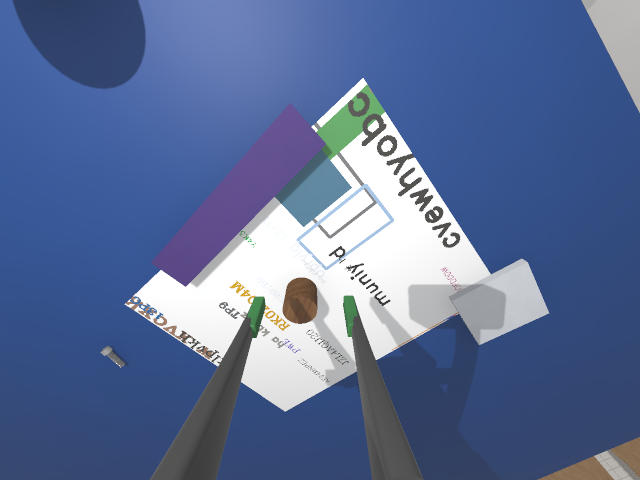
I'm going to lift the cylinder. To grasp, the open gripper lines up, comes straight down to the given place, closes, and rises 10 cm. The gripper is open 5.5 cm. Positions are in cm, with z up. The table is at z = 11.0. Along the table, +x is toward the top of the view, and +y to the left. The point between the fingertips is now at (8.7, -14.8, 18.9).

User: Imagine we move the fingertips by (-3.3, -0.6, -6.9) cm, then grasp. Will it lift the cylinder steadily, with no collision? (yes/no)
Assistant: no

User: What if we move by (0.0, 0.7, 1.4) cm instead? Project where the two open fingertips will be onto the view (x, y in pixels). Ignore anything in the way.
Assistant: (249, 315) and (334, 314)

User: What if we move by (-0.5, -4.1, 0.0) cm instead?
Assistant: (322, 306) and (399, 306)

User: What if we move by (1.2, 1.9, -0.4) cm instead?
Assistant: (238, 284) and (316, 283)
